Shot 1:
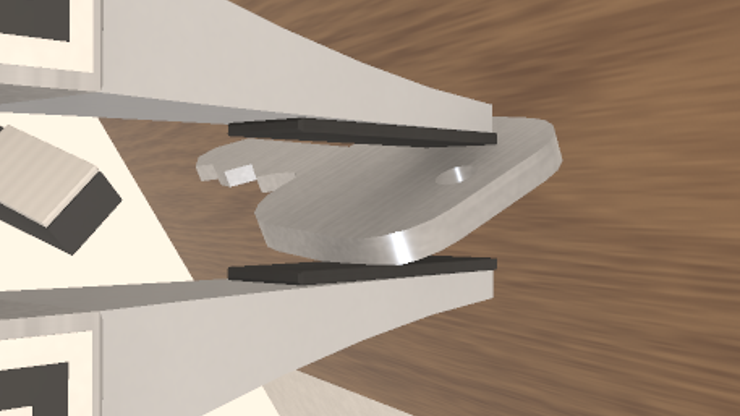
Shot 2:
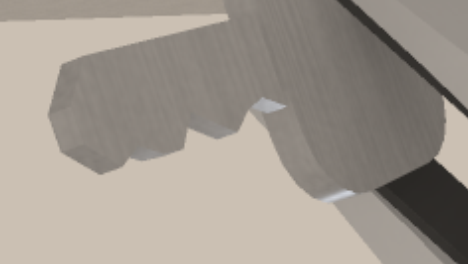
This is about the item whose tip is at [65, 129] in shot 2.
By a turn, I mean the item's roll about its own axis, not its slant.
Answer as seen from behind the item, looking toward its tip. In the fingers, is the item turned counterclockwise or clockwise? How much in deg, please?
26.7° counterclockwise
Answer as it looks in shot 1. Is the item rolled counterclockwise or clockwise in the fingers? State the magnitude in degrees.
26.7° counterclockwise
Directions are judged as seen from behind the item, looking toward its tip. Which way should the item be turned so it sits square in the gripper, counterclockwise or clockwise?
Clockwise
